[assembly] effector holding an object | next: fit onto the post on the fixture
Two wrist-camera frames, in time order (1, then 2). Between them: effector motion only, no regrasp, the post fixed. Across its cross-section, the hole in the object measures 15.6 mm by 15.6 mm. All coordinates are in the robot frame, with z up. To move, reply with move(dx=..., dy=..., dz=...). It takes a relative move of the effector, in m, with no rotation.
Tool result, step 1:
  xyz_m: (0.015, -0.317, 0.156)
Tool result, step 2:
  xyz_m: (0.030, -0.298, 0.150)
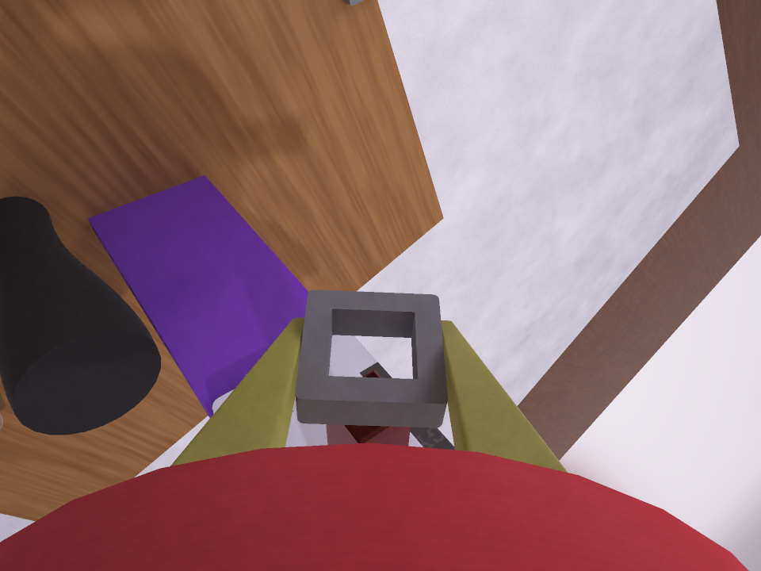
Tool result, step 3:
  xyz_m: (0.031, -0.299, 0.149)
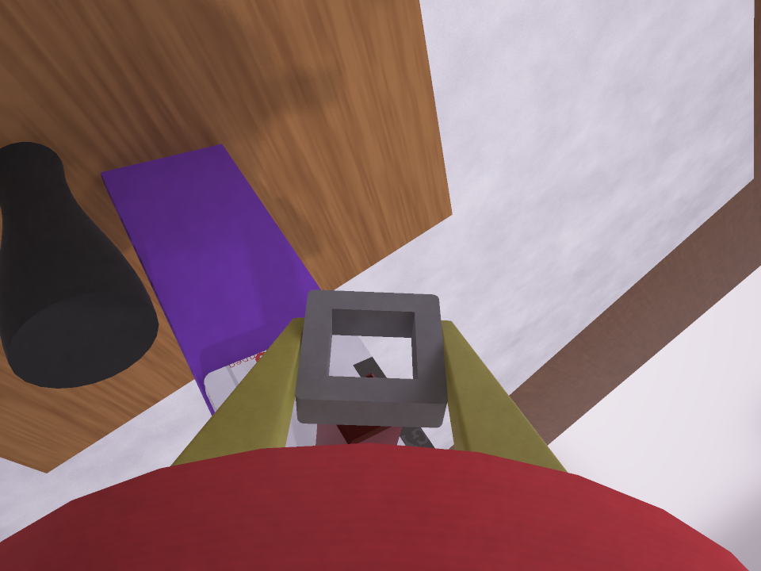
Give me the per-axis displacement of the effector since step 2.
(0.001, -0.001, -0.001)

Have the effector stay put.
move(dx=0.000, dy=0.000, dz=0.000)
